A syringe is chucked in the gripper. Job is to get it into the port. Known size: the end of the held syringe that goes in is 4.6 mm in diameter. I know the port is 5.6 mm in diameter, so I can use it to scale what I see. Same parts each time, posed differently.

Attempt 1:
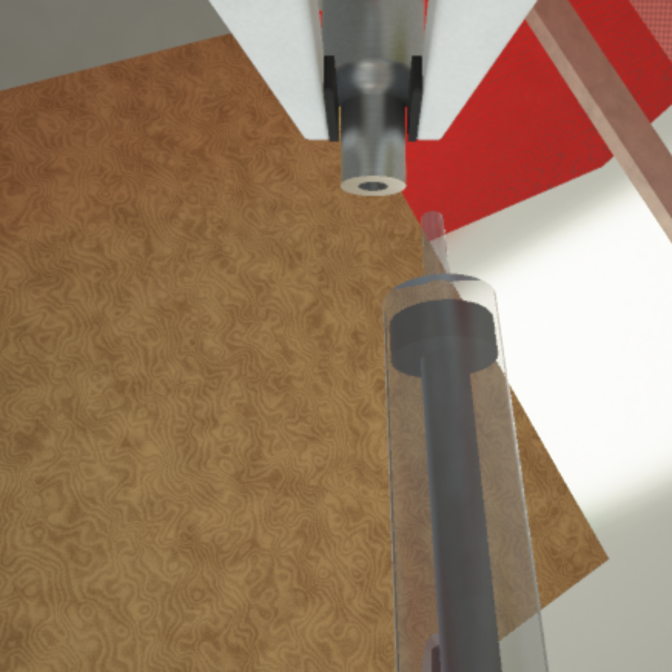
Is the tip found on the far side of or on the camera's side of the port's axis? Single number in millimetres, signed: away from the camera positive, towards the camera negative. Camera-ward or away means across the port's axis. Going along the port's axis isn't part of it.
-4.4
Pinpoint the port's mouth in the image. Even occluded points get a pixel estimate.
[373, 186]
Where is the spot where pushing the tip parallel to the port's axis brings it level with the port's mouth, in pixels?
[431, 178]
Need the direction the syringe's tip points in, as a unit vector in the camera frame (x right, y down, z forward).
[-0.02, -0.88, 0.48]
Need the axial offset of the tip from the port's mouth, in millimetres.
7.2 mm

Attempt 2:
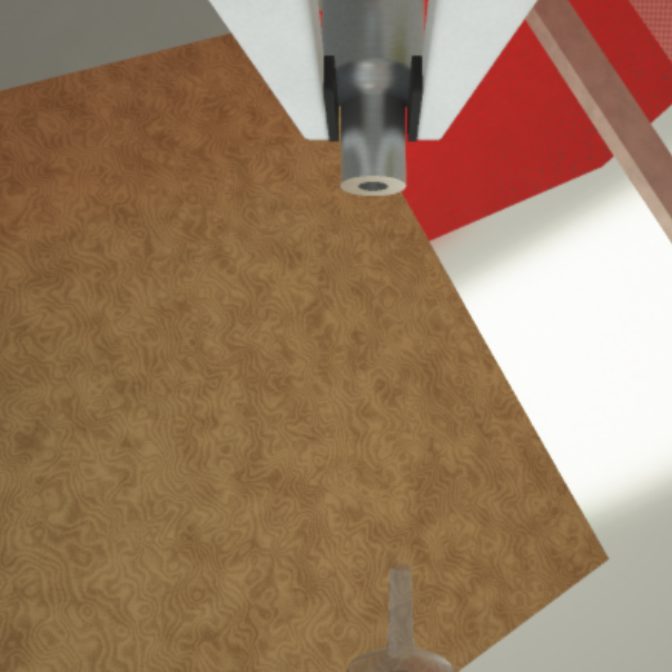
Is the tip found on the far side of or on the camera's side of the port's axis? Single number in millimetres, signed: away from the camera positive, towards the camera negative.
0.9
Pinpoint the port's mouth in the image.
[373, 186]
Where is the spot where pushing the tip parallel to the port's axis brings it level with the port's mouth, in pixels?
[398, 187]
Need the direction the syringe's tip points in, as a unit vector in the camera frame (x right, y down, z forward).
[0.00, -0.99, 0.11]
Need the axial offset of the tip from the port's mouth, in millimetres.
68.0 mm

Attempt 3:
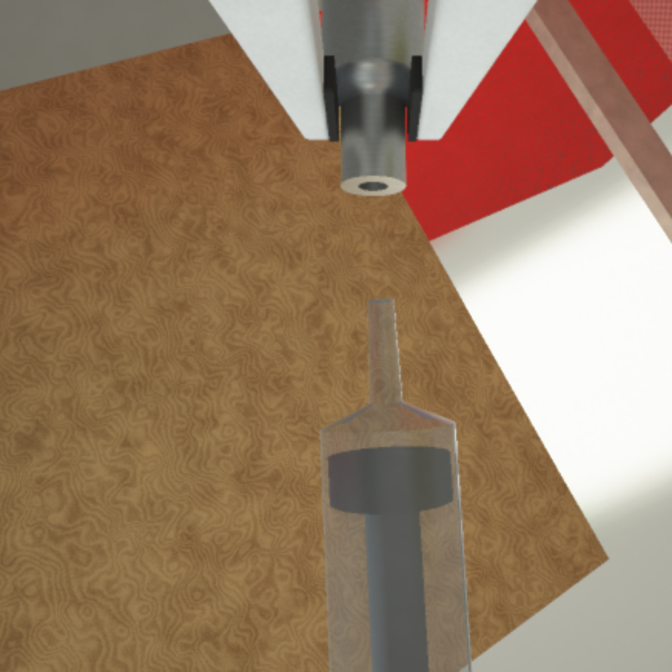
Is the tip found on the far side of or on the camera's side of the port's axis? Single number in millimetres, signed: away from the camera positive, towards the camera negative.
-24.9
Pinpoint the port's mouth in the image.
[373, 186]
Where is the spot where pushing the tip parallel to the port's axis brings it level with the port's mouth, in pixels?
[380, 133]
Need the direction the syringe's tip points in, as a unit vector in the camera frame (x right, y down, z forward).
[-0.05, -0.99, 0.12]
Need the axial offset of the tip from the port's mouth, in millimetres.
24.3 mm
